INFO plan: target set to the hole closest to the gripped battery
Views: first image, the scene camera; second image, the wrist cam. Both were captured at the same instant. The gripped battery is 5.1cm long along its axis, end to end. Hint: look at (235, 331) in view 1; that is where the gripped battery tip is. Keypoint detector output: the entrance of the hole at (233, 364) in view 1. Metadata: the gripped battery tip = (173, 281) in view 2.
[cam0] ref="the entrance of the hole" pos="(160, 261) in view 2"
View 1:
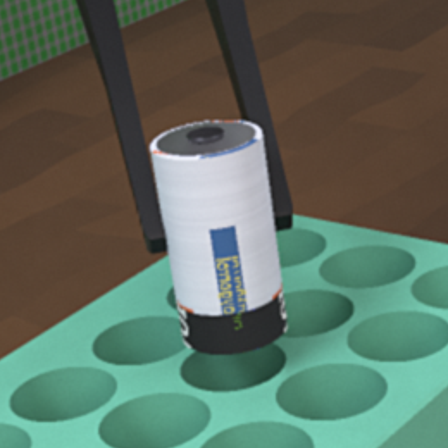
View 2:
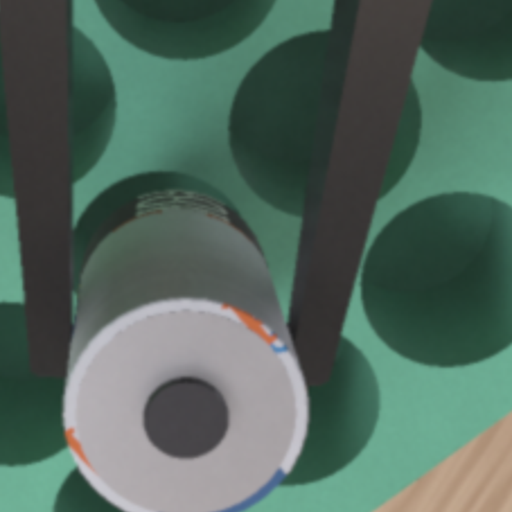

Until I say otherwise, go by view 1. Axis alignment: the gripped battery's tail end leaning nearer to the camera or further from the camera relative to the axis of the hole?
further
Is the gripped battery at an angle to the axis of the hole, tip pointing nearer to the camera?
yes
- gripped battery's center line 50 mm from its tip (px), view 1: (205, 137)
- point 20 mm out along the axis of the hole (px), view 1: (222, 292)
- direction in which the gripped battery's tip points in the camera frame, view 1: [0.12, 0.88, 0.47]
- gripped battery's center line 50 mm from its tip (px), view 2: (185, 415)
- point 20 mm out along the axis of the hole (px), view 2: (162, 307)
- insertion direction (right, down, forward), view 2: [0.03, -0.36, 0.93]
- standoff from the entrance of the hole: 8.9 mm
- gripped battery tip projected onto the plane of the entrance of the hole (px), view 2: (172, 261)
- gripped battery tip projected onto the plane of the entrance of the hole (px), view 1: (239, 363)
